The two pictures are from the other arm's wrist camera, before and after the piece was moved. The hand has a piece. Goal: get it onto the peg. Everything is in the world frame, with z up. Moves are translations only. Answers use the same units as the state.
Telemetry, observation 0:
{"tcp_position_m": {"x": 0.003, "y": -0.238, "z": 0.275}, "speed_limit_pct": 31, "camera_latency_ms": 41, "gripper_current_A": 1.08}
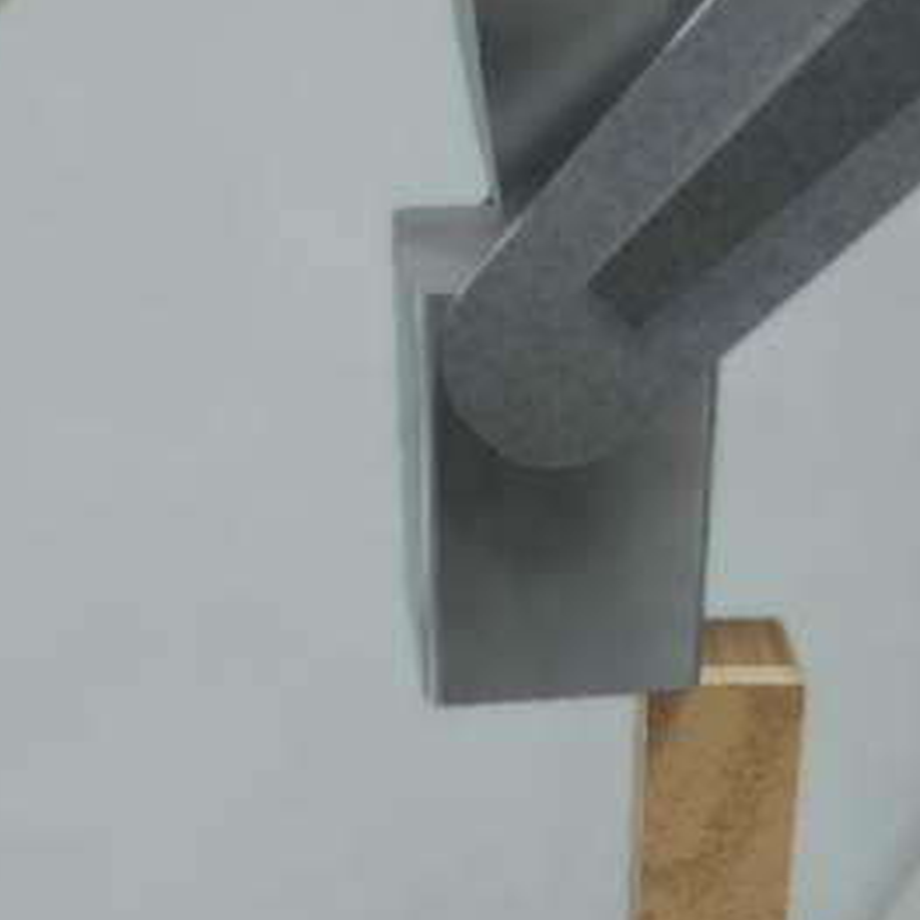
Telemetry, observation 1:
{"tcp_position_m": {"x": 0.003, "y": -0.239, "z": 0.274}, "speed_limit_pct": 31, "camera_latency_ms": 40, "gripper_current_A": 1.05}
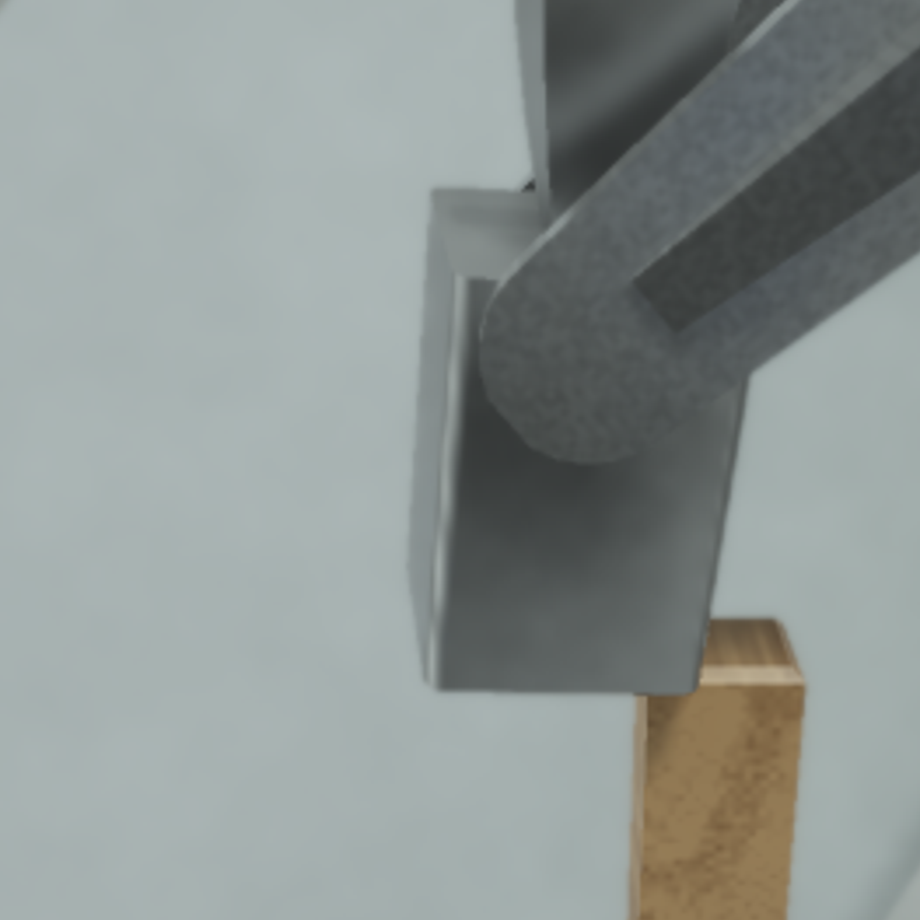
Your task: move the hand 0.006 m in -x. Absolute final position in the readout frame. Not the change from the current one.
{"x": -0.003, "y": -0.239, "z": 0.274}
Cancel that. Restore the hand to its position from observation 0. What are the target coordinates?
{"x": 0.003, "y": -0.238, "z": 0.275}
